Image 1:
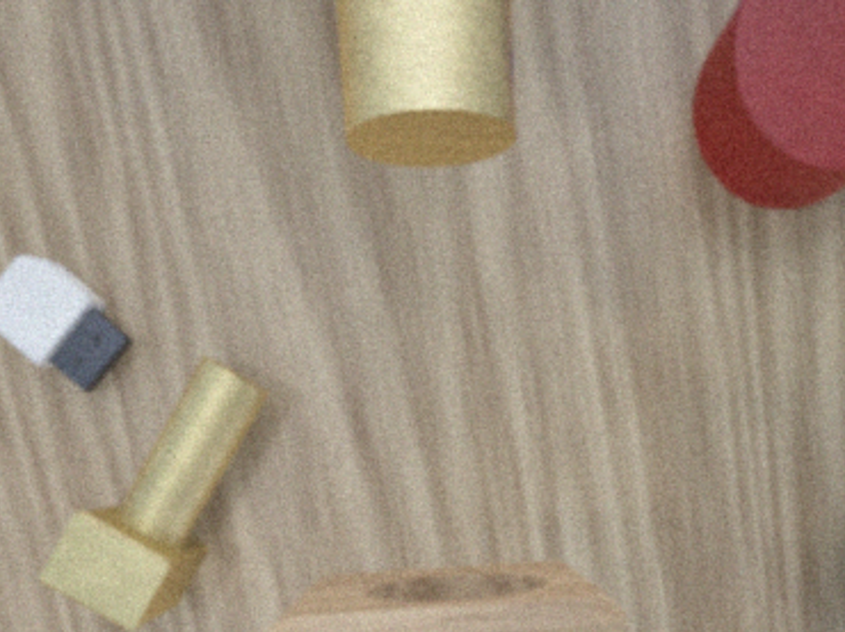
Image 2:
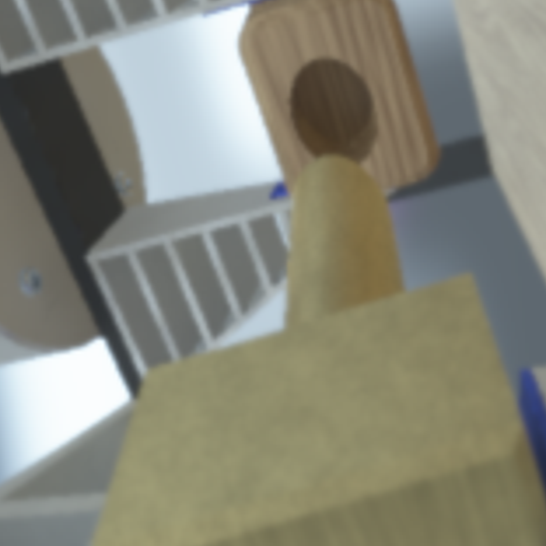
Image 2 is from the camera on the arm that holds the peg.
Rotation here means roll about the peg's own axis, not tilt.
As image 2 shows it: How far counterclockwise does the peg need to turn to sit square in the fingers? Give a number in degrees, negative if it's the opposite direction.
-14.2
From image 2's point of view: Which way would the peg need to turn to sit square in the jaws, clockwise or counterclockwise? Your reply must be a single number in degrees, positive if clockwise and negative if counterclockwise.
14.2
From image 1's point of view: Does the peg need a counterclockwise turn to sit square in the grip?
Yes
